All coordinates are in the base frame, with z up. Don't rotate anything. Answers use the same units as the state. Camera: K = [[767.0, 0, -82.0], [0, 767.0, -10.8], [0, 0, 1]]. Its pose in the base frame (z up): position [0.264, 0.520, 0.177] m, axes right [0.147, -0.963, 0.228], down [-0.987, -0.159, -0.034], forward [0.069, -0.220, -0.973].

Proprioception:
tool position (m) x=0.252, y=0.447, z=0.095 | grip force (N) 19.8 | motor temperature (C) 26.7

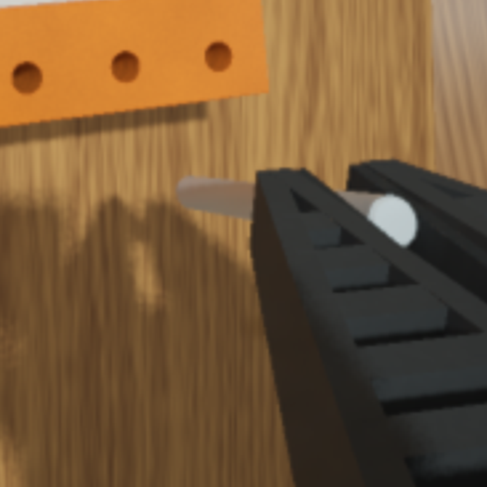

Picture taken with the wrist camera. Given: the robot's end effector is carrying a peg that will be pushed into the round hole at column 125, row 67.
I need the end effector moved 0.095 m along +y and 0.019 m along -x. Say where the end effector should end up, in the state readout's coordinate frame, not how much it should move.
x=0.233, y=0.542, z=0.095
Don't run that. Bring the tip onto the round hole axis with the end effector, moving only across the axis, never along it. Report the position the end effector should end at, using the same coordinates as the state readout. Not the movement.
x=0.272, y=0.451, z=0.095
